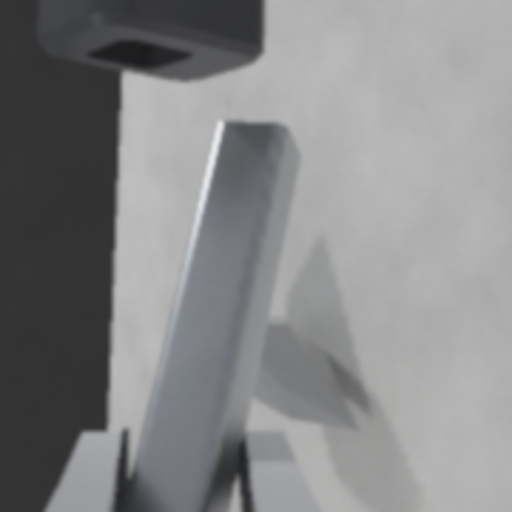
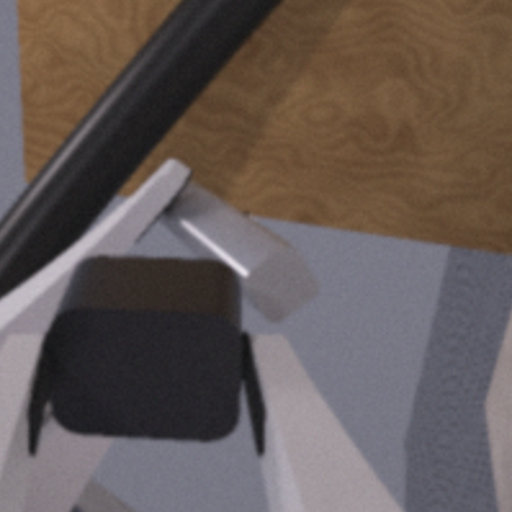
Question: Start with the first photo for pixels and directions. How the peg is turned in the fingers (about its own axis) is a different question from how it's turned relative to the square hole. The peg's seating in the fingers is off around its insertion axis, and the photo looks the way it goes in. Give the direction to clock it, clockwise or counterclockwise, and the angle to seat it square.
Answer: clockwise, 20°
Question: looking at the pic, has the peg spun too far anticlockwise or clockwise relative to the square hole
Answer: clockwise
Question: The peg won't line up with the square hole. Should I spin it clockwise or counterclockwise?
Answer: Spin it 32° counterclockwise.
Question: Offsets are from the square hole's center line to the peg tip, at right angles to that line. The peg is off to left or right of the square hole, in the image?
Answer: Right
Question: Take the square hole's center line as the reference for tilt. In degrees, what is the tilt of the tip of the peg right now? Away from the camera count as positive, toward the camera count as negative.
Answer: +17°
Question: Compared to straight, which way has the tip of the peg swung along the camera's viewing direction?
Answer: Away from the camera
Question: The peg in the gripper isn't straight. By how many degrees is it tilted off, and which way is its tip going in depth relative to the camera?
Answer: 17°, tip away from the camera
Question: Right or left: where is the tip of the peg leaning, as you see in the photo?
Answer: right
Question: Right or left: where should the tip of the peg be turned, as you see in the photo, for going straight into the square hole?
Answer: left
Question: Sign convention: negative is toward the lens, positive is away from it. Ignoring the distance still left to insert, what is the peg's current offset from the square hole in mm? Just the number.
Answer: 13.6
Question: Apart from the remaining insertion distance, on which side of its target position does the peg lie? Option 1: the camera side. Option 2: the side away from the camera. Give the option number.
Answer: 2
